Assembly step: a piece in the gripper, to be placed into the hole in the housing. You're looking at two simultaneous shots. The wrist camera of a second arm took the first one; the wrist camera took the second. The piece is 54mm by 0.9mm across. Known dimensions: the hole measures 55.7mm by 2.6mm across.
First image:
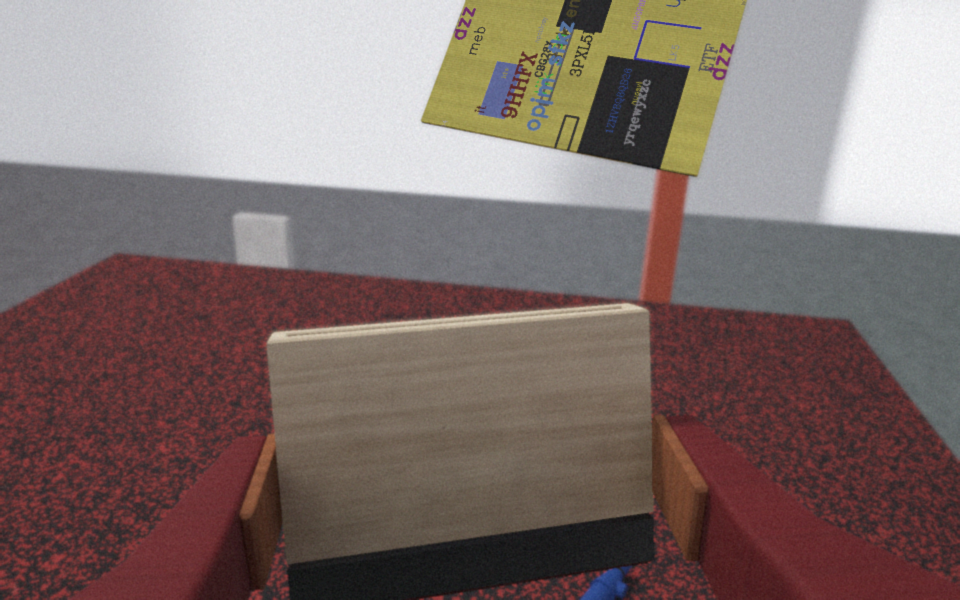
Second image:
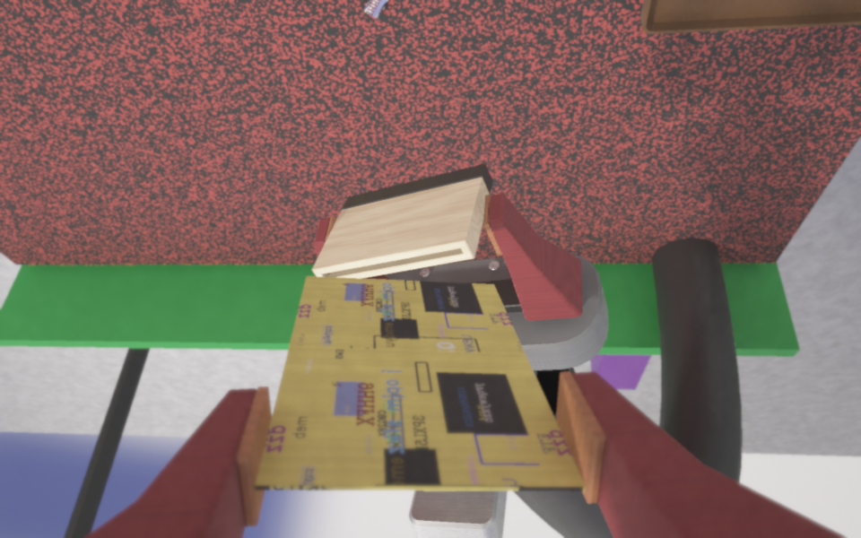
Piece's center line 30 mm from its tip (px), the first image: (595, 10)
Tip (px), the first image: (550, 148)
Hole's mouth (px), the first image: (463, 320)
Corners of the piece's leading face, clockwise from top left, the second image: (311, 275), (489, 283), (488, 286), (311, 278)
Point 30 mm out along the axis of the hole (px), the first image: (453, 133)

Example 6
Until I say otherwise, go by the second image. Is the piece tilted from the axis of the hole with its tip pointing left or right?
Left

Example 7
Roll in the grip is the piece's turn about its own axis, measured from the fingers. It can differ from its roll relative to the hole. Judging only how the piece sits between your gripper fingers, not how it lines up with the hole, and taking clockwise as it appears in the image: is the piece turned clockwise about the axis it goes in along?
Yes

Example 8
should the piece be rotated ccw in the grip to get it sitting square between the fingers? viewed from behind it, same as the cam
yes
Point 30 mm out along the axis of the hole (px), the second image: (364, 330)

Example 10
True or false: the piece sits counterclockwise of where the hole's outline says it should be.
False.

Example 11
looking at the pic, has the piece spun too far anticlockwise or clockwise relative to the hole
clockwise

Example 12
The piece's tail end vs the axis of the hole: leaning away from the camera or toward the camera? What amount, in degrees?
Toward, 27°
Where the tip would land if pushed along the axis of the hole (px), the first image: (556, 298)
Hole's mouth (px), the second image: (389, 264)
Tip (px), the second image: (401, 281)
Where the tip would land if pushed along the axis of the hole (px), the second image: (423, 219)

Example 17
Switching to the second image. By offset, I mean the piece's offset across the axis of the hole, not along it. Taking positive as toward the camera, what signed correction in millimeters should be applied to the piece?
-25.5 mm

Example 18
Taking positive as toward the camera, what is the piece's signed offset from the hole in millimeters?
+25.5 mm

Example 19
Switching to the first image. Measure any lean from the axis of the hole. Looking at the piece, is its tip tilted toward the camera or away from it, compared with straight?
toward
